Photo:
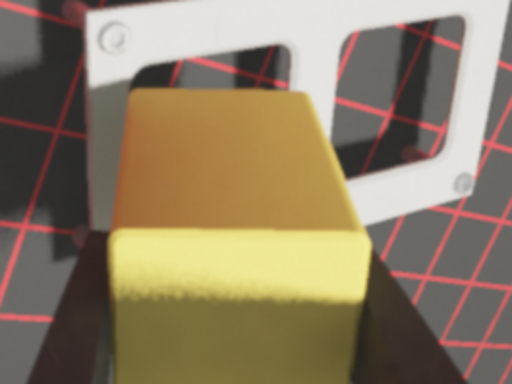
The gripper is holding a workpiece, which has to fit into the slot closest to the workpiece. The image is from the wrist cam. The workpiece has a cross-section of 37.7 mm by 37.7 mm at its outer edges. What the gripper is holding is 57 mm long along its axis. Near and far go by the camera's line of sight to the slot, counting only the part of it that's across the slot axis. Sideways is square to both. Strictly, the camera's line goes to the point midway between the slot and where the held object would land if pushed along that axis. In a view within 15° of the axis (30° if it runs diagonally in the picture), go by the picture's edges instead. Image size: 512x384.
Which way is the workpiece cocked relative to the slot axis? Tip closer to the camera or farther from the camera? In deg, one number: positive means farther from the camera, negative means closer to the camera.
21

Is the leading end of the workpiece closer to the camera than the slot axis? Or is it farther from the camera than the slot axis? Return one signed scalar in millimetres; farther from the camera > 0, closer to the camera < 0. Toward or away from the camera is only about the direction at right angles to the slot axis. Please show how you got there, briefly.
Tip at (217, 170), slot at (214, 141)
Gap along the axis ≈ 14.7 mm
Pushed straight in, it lands at (184, 144)
Its miss has a component of 22.7 px closer to the camera
Scale that way ≈ 3.38 px/mm
Offset = 22.7 / 3.38 = 6.7 mm
Answer: -6.7

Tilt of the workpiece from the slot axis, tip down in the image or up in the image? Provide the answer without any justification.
up

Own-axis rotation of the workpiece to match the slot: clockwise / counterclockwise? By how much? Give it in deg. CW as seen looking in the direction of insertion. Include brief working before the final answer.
Across its tip, its midline runs from (133, 168) to (301, 171)
Matched to the slot, that would run from (133, 168) to (301, 171)
So it's rolled about 0°
Answer: 0 degrees

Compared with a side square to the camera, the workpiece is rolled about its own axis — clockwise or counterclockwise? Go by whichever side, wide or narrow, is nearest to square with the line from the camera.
clockwise

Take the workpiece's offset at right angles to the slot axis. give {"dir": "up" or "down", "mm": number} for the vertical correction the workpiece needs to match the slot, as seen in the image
{"dir": "up", "mm": 4.8}

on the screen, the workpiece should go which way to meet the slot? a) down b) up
b
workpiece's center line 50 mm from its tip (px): (231, 312)
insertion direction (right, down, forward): [-0.46, -0.39, 0.80]
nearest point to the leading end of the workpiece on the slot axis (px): (249, 166)
